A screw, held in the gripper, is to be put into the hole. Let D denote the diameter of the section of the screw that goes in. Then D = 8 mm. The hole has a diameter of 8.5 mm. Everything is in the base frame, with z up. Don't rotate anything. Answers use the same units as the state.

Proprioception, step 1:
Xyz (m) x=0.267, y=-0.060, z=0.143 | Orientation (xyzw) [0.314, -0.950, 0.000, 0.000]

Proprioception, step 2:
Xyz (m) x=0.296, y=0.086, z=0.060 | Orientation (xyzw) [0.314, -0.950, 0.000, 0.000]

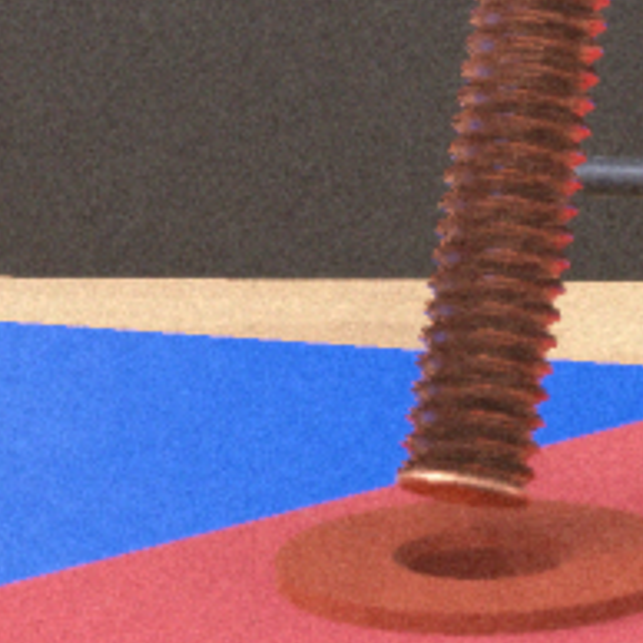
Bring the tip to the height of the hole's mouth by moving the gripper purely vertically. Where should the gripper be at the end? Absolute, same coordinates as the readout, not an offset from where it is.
x=0.296, y=0.086, z=0.058
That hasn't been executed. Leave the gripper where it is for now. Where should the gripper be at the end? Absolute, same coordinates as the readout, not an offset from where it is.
x=0.296, y=0.086, z=0.060
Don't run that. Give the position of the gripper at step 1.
x=0.267, y=-0.060, z=0.143
